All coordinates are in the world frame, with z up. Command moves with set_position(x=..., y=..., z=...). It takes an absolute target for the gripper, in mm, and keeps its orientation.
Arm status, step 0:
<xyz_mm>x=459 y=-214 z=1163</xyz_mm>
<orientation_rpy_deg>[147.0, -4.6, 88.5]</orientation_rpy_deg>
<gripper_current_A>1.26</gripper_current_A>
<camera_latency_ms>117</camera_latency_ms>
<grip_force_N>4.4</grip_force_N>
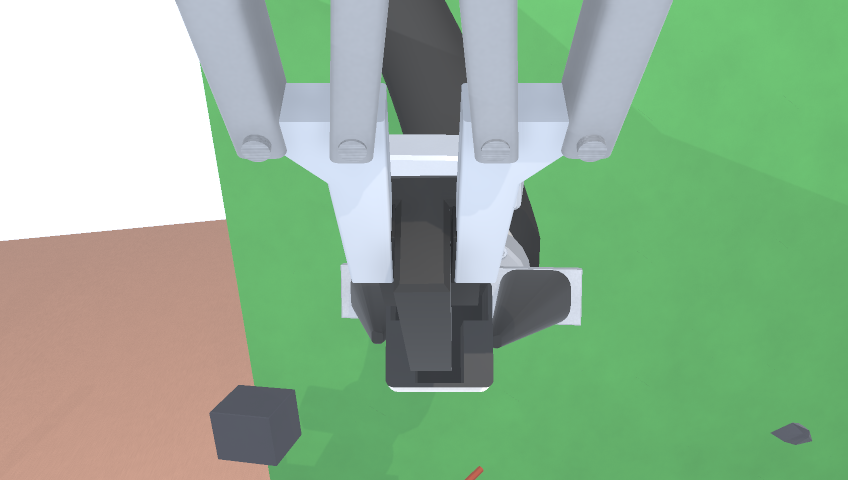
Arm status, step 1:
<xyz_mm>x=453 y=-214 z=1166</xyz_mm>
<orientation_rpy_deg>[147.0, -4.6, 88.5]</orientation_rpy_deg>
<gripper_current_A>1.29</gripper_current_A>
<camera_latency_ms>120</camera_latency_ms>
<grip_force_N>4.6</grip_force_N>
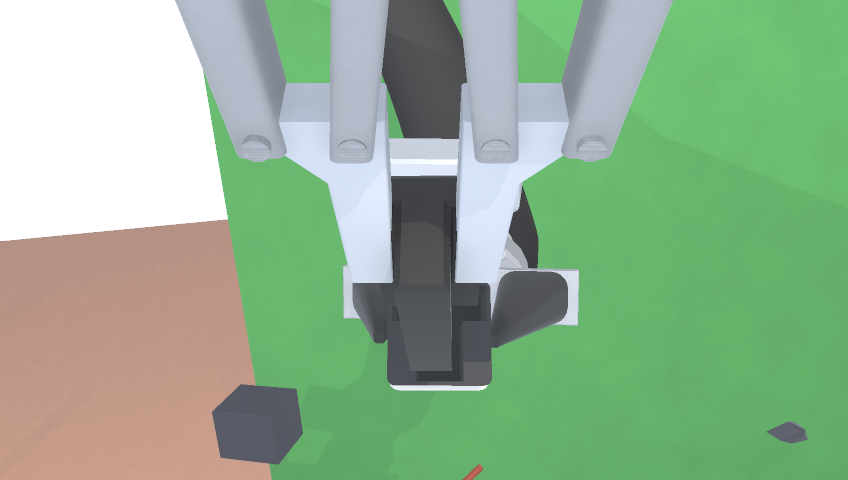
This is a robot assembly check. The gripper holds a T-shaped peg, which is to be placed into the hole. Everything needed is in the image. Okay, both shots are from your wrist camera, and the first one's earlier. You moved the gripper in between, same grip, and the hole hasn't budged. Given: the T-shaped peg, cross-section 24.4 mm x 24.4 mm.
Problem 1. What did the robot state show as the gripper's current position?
x=453 y=-214 z=1166
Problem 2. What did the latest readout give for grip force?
4.6 N
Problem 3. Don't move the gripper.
set_position(x=453, y=-214, z=1166)
